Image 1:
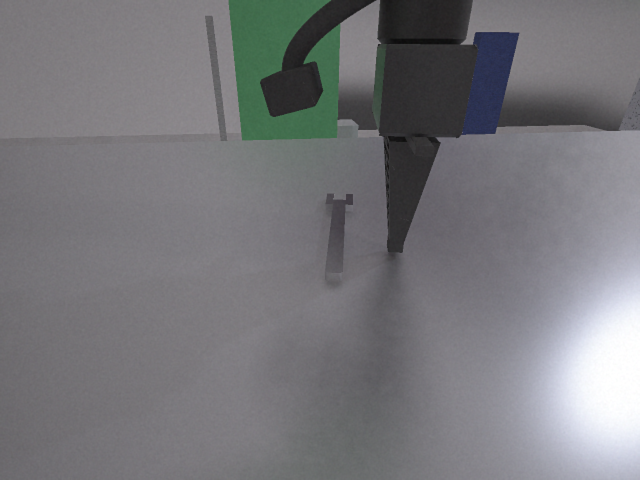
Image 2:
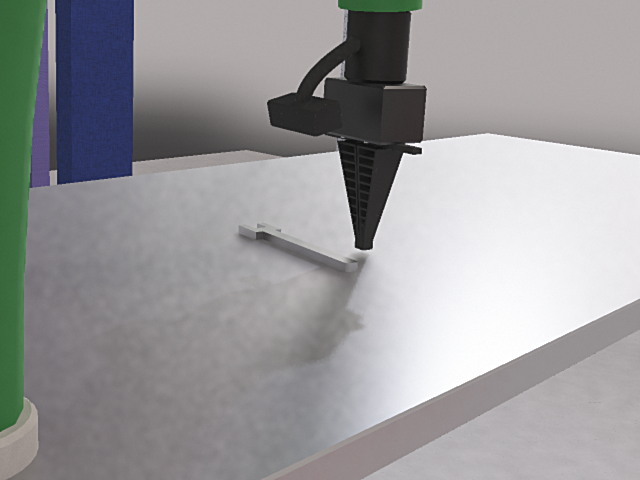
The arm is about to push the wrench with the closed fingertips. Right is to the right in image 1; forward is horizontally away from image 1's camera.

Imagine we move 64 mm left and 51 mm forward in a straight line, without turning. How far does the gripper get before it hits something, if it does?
About 46 mm
